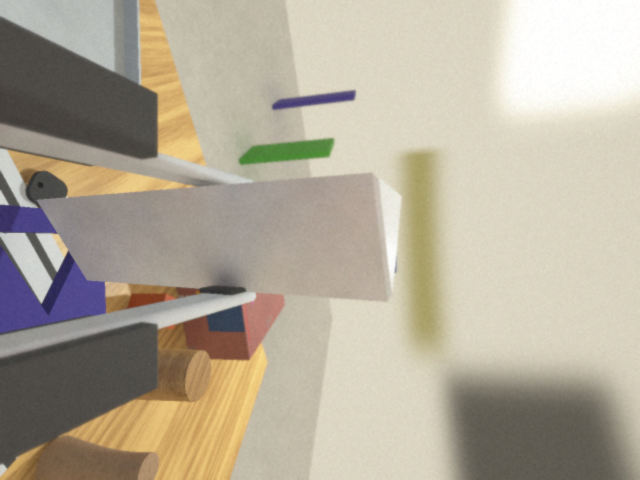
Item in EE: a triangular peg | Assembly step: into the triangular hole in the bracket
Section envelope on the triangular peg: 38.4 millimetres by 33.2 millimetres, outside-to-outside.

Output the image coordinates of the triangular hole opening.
(47,260)
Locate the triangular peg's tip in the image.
(85,230)
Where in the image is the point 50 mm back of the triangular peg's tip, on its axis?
(170,228)
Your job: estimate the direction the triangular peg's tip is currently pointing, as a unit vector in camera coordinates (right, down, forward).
[-0.92, 0.00, 0.39]
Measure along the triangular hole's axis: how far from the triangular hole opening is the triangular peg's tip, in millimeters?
19.8 mm
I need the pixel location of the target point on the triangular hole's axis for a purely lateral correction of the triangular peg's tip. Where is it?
(84,259)
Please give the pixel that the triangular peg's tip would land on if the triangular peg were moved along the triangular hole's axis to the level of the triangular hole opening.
(48,231)
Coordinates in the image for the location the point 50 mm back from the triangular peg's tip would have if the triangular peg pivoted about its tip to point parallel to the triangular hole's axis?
(188,224)
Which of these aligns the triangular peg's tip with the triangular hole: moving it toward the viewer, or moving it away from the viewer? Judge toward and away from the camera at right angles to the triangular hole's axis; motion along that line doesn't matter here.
toward
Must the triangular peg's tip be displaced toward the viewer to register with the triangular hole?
yes
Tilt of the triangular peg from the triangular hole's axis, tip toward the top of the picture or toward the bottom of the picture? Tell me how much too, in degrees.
up, 2°
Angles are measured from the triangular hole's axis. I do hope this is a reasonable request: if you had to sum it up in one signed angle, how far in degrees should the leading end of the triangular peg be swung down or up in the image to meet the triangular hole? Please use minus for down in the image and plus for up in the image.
-2°
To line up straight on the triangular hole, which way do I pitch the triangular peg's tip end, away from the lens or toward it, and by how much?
Toward the lens, 12°
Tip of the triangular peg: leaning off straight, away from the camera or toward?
Away
